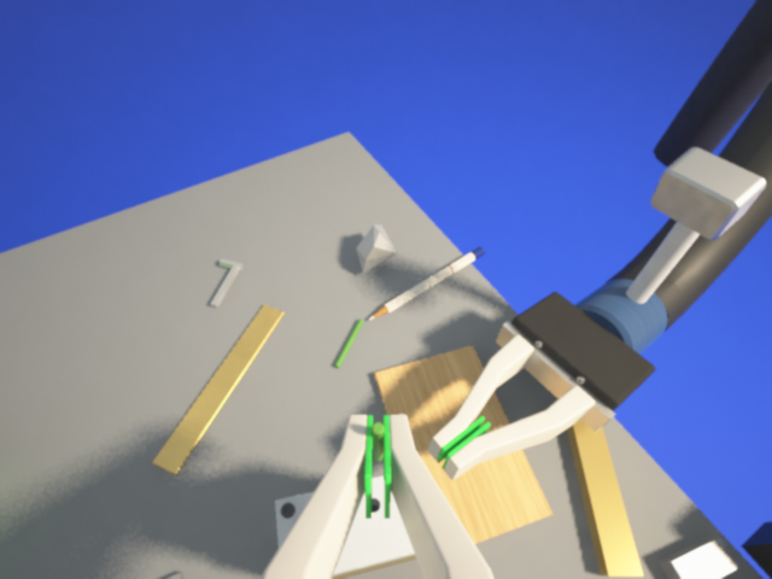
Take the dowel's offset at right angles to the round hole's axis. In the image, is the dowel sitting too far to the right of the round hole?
Yes
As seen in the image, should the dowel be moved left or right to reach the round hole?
Left
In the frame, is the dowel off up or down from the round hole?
up
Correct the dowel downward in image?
Yes
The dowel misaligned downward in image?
No
